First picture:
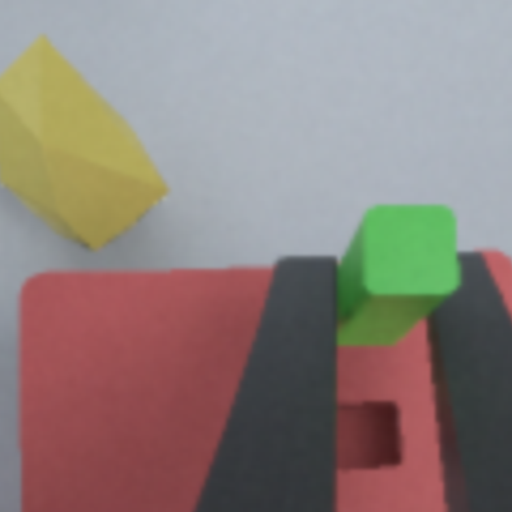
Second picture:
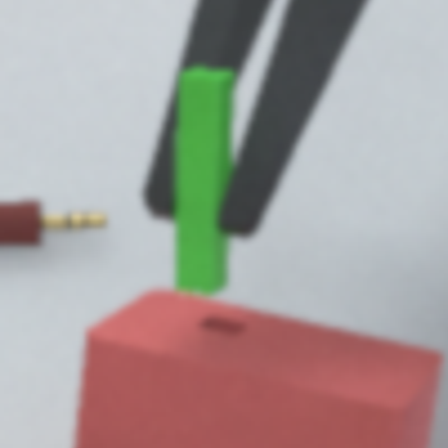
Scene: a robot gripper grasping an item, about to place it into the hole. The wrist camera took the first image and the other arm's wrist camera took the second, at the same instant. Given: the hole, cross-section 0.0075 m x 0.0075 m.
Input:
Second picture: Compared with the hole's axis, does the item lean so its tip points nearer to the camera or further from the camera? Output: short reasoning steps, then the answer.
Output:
If it were straight, the item would be seen about 73° from end-on
It's seen about 75° from end-on
Its rear end leans 75 - 73 = 2° further from the camera, so its tip points nearer to the camera
Answer: Nearer
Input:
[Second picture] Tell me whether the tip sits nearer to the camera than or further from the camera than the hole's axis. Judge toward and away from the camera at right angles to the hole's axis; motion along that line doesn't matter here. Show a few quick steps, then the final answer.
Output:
Tip at [201, 287], hole at [223, 325]
Gap along the axis ≈ 9.8 mm
Pushed straight in, it lands at [194, 344]
Its miss has a component of 22.8 px nearer to the camera
Scale that way ≈ 1.94 px/mm
Offset = 22.8 / 1.94 = 11.8 mm
Answer: Nearer
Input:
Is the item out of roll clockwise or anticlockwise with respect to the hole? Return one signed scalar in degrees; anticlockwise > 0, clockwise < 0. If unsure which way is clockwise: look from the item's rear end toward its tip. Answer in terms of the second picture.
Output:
-3
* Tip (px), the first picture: [363, 312]
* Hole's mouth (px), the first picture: [366, 435]
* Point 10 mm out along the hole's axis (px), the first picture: [367, 431]
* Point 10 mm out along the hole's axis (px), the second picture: [230, 269]
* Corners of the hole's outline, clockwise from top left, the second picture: [194, 326], [210, 314], [250, 324], [236, 335]
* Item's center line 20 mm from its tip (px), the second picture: [204, 167]
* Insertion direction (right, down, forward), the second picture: [-0.14, 0.97, 0.22]
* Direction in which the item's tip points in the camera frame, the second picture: [-0.04, 0.98, 0.20]
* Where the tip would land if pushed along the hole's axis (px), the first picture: [362, 323]
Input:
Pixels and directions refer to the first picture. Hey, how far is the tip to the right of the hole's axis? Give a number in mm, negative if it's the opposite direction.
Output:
-0.3
